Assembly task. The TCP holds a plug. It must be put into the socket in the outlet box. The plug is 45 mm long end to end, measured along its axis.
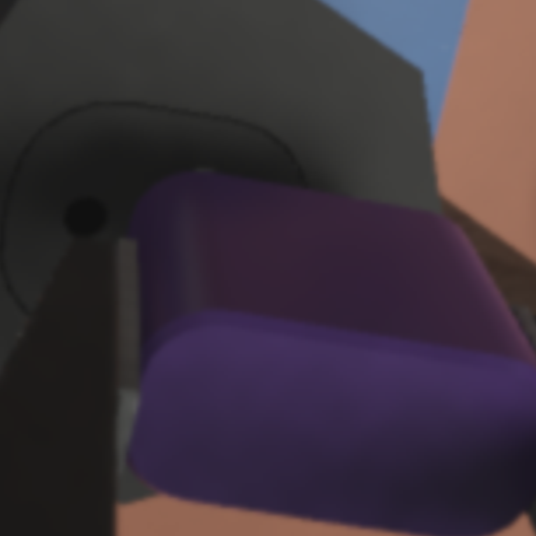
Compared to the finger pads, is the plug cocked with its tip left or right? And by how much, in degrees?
0 degrees

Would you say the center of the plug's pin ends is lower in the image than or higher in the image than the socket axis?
higher

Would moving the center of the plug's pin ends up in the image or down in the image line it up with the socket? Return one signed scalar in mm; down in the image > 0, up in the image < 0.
4.6

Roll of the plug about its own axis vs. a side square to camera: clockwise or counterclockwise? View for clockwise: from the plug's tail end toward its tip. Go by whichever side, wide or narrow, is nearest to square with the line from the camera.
clockwise

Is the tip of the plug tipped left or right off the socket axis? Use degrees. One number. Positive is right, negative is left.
8

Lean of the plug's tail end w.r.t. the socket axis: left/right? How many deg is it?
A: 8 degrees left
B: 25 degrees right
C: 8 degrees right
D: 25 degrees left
A

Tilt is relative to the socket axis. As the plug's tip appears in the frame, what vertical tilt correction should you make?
Tip tilted down

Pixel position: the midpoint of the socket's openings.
[157, 229]

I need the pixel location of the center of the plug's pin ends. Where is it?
[275, 193]

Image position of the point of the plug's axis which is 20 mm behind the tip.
[299, 279]

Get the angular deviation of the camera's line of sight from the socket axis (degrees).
25

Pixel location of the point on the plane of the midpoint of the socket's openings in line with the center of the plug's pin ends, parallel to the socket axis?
[271, 188]

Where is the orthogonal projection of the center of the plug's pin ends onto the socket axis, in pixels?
[159, 234]
